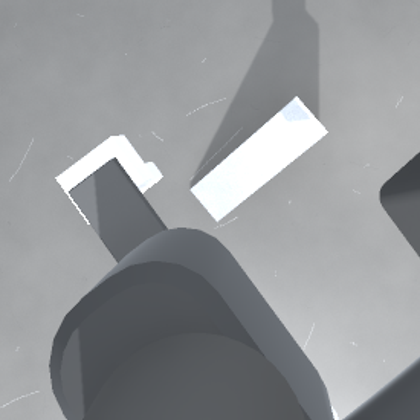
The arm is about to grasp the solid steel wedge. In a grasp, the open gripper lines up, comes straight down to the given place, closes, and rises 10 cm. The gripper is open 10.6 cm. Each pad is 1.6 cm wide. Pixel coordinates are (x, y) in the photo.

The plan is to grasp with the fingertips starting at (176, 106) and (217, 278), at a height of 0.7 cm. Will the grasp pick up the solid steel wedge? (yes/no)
no
